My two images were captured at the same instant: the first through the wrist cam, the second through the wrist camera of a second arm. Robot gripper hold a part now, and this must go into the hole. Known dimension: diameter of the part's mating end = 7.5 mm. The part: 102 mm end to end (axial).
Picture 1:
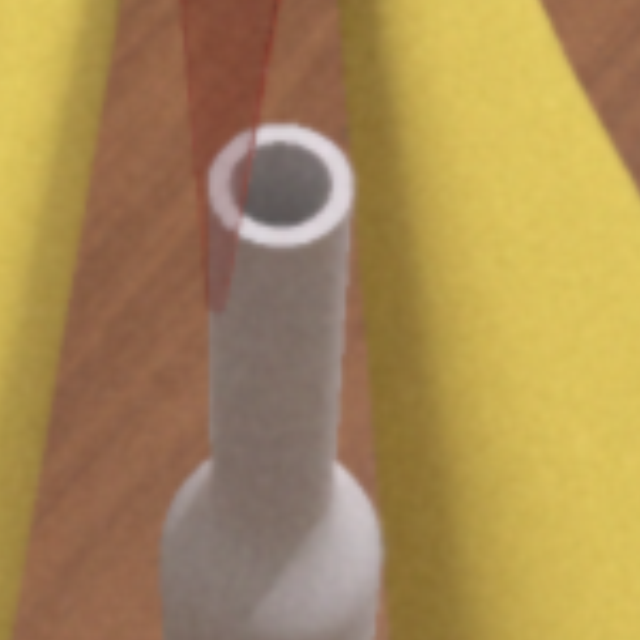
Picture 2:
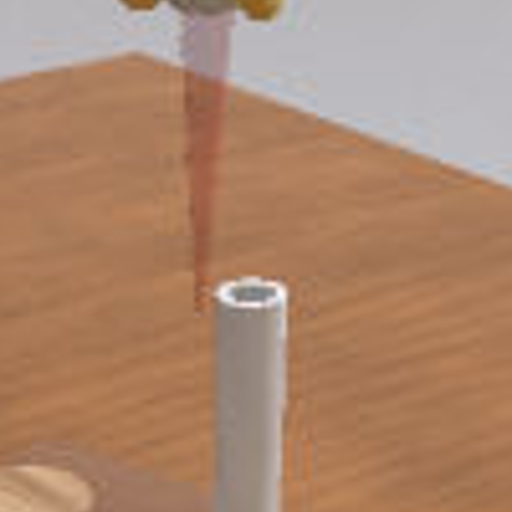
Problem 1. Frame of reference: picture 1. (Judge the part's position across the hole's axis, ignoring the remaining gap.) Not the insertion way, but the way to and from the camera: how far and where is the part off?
11.9 mm too close to the camera
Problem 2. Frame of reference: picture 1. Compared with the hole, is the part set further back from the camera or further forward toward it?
Further forward
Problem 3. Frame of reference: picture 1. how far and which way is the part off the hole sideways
4.8 mm left
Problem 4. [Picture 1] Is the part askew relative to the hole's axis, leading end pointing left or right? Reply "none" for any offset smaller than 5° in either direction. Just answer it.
none
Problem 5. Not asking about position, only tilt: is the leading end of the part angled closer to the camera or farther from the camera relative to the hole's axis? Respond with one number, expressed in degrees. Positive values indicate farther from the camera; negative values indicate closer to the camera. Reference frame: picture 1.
2
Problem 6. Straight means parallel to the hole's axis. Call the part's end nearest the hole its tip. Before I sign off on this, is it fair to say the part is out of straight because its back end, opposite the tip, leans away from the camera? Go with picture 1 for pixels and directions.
No
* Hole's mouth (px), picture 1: (280, 184)
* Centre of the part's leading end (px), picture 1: (216, 304)
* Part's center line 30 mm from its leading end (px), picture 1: (226, 72)
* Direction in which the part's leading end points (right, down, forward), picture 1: [-0.05, 0.67, 0.74]
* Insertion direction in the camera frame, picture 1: [-0.02, 0.69, 0.72]
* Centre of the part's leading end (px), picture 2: (199, 307)
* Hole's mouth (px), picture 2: (251, 292)
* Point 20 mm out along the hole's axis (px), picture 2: (254, 171)
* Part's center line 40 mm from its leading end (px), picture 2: (205, 50)
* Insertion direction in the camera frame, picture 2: [0.06, 0.85, 0.52]
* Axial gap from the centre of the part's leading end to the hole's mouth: 1.6 mm
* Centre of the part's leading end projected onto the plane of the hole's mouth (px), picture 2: (199, 317)
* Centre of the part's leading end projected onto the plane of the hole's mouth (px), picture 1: (216, 316)
